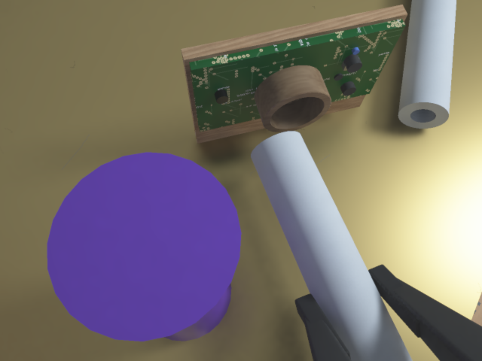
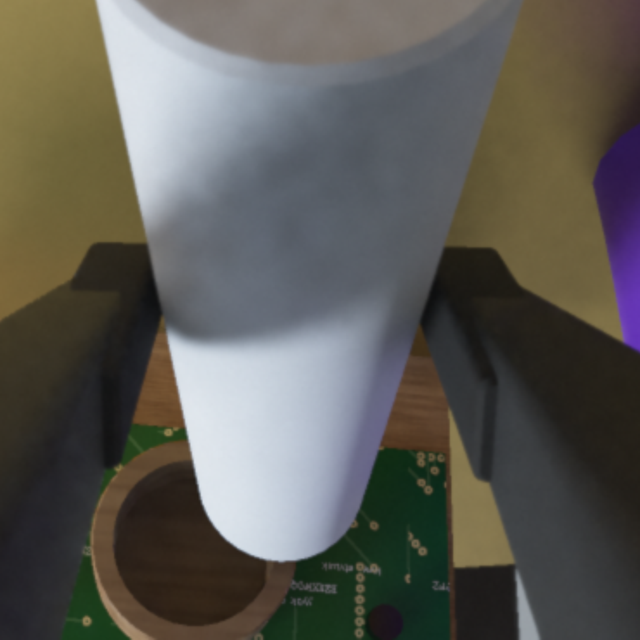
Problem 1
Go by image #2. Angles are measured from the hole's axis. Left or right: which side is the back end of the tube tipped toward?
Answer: Left
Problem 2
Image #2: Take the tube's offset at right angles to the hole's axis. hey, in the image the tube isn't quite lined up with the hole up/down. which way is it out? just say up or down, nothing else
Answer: up
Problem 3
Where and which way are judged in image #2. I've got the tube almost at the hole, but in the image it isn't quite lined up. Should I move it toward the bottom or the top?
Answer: bottom
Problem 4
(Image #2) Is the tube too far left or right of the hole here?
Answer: right
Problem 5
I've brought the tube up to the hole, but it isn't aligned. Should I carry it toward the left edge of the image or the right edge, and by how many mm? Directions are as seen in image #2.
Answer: The left edge, 14.3 mm
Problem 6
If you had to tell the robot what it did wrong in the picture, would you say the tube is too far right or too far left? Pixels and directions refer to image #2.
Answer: I'd say it's too far right.
